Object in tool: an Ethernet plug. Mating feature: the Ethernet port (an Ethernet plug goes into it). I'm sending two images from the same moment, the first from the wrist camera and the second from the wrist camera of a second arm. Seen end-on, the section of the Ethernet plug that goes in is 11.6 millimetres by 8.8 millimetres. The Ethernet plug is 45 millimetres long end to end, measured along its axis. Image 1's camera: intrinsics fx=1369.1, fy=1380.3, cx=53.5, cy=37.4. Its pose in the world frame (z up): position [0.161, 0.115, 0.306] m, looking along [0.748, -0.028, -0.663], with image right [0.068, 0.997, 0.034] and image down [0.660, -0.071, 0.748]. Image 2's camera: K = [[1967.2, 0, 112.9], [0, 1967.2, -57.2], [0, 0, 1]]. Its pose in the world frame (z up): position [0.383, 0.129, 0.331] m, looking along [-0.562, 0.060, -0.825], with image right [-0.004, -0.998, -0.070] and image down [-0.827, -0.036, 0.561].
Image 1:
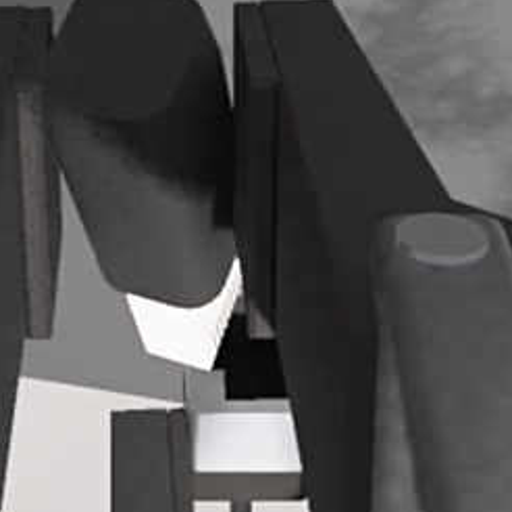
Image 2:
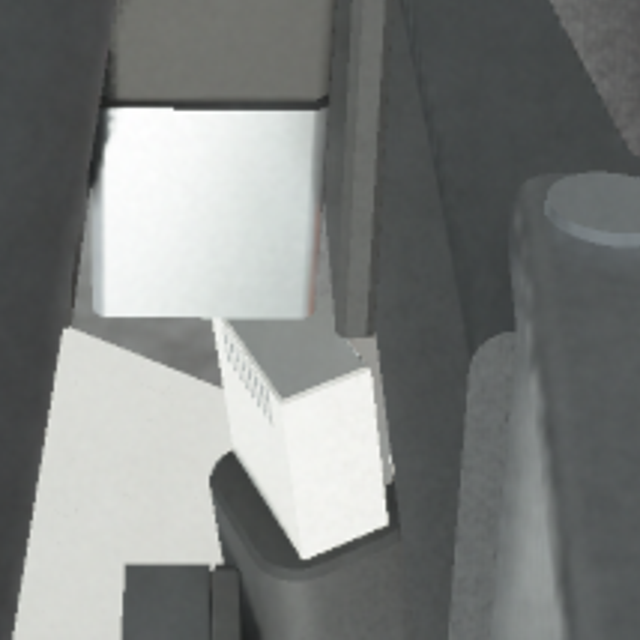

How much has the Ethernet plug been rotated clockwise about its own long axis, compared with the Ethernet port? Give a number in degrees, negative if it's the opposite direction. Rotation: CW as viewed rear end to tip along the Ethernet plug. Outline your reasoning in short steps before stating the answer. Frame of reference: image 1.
Across its tip, its midline runs from [158, 299] to [238, 322]
Matched to the Ethernet port, that would run from [155, 314] to [241, 307]
So it's rolled about 22° clockwise
Answer: 22

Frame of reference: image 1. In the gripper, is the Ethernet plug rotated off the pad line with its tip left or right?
Right

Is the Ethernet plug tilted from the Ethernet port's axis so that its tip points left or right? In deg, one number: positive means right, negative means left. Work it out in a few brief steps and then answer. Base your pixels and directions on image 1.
Tip at [198, 310]
30 mm back along its center line: [151, 151]
If it were straight, that would be at [204, 148]
The difference has a component of 51.9 px left
At about 11.78 px/mm, that's 51.9 / 11.78 = 4.4 mm
Its rear end leans asin(4.4 / 30) = 8° that way, so its tip points right
Answer: 8
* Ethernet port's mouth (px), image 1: [254, 346]
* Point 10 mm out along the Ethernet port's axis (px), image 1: [259, 303]
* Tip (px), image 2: [287, 333]
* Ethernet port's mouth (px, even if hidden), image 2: [201, 242]
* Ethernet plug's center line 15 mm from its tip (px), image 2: [309, 489]
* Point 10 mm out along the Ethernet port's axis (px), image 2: [197, 356]
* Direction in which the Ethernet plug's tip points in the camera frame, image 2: [-0.15, -0.85, -0.50]
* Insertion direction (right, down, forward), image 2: [0.00, -0.86, -0.51]
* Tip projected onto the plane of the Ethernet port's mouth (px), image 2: [293, 241]
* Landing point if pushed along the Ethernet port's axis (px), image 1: [196, 345]
